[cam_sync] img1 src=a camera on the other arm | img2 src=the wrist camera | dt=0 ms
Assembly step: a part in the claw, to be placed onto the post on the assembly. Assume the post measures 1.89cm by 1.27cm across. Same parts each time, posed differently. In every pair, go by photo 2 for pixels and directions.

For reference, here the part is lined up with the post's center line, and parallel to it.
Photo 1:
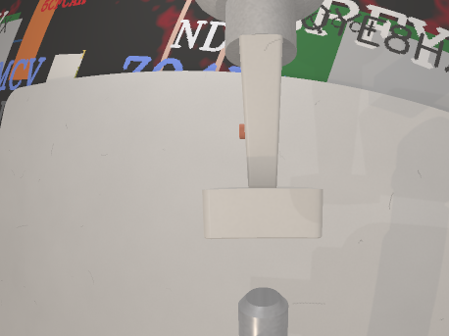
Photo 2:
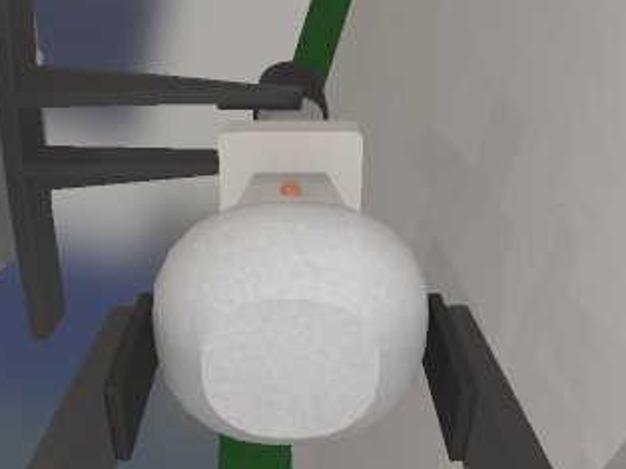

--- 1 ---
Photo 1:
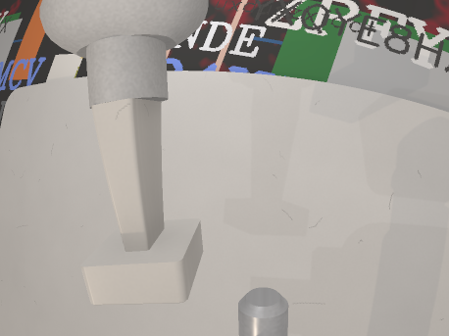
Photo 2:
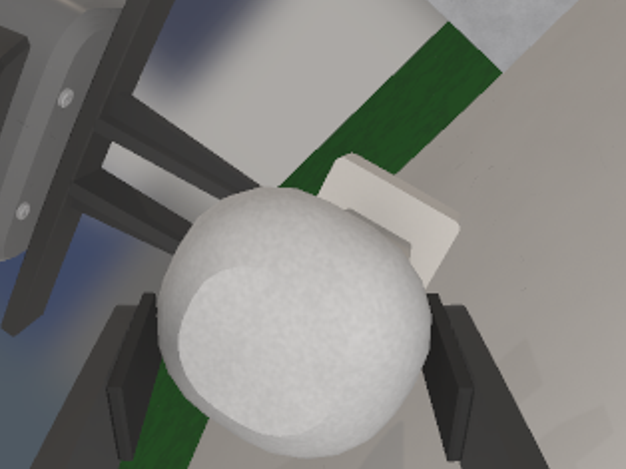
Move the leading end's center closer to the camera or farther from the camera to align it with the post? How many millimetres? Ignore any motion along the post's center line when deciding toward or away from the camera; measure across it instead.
farther, 26.7 mm
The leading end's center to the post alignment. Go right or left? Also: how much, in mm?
left, 9.7 mm
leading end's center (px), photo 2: (382, 228)
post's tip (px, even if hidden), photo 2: (322, 314)
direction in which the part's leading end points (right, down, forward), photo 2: [0.34, -0.14, 0.93]

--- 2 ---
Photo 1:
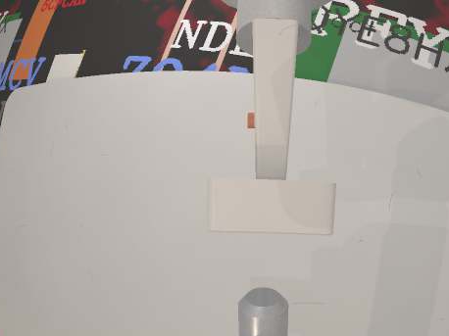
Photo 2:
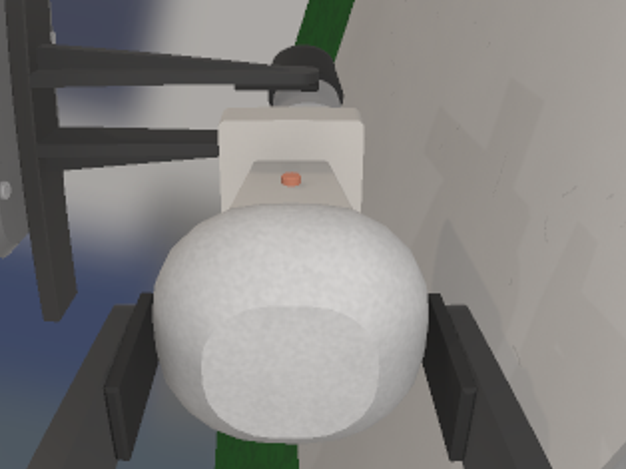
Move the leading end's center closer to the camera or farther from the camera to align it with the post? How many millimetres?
closer, 1.0 mm
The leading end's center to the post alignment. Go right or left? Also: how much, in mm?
right, 4.4 mm
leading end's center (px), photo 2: (291, 158)
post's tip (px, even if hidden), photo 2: (308, 129)
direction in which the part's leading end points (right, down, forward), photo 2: [0.02, -0.38, 0.93]

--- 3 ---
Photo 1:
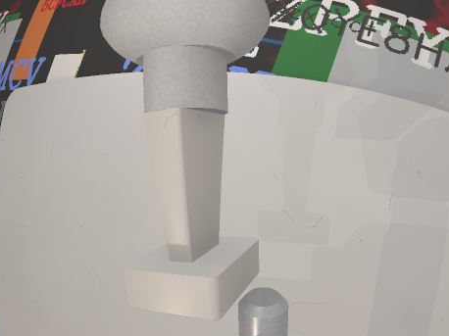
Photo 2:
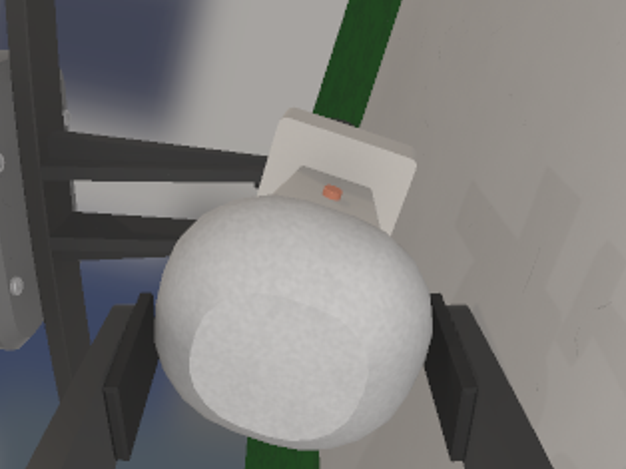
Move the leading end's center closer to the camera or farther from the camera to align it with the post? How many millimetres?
farther, 16.1 mm
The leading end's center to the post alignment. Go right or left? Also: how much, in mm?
left, 1.6 mm
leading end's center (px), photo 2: (336, 174)
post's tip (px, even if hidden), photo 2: (331, 237)
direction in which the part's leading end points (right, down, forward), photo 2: [0.18, -0.32, 0.93]

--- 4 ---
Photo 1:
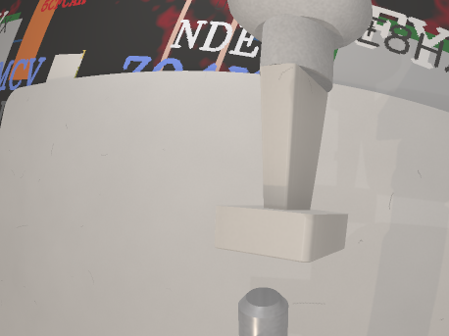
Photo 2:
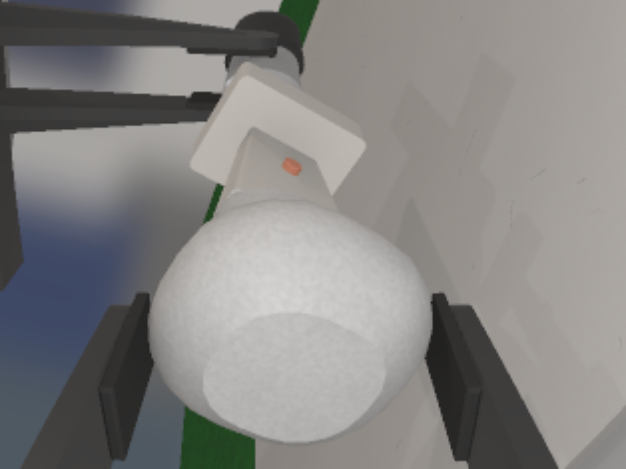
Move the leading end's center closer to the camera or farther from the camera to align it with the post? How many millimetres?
closer, 5.6 mm
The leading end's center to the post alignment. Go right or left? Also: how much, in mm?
left, 3.6 mm
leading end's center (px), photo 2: (276, 136)
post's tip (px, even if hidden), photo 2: (262, 97)
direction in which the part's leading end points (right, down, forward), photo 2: [-0.03, -0.45, 0.89]
